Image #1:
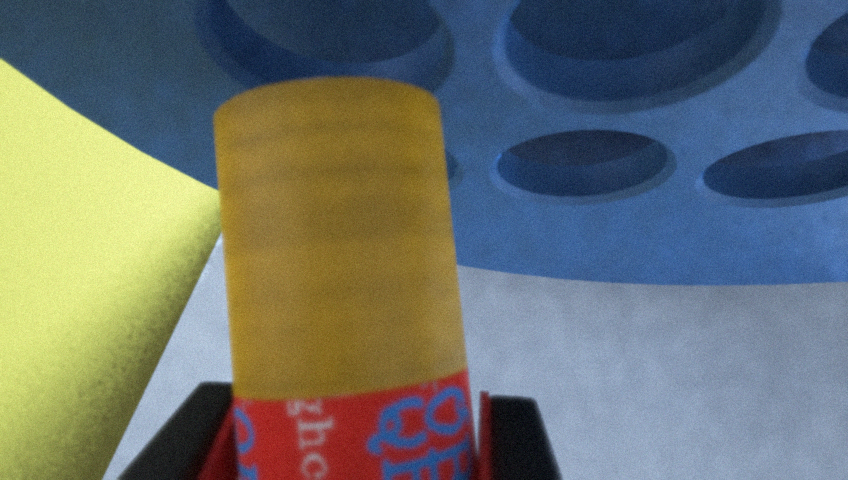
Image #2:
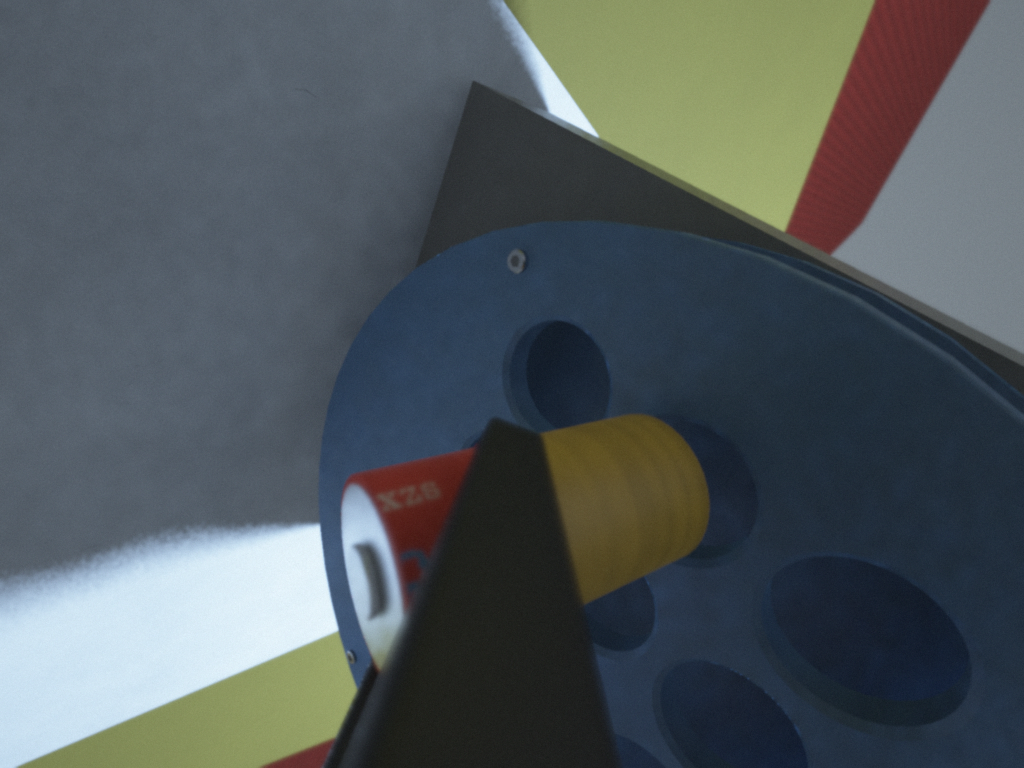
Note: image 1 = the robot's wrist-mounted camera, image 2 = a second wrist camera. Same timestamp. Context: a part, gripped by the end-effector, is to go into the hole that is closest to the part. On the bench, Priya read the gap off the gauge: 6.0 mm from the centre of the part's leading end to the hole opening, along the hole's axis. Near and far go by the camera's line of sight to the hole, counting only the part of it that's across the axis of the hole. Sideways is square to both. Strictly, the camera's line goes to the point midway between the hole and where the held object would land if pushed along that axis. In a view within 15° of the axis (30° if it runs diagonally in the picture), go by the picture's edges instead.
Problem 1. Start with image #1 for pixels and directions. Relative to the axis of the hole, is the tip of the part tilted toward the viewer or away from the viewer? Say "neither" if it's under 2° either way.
toward
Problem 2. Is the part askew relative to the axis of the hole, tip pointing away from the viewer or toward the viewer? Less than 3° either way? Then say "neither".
toward
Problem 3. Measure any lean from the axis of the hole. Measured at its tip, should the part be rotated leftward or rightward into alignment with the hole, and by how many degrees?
Rightward, 11.2°
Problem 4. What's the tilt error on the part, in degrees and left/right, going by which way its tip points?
11.2° left
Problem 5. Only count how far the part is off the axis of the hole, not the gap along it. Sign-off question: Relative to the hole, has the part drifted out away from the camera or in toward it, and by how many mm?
Out away from the camera, 4.0 mm
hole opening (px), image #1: (328, 51)
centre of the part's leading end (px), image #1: (329, 115)
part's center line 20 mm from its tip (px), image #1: (345, 284)
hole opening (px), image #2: (677, 491)
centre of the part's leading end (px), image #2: (646, 485)
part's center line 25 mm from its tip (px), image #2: (533, 523)
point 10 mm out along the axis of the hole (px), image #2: (653, 510)
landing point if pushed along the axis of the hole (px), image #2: (660, 475)
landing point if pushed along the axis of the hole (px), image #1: (334, 71)
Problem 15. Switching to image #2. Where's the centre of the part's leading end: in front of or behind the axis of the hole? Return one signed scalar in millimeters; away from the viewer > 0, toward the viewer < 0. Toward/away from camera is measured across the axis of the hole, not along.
0.6
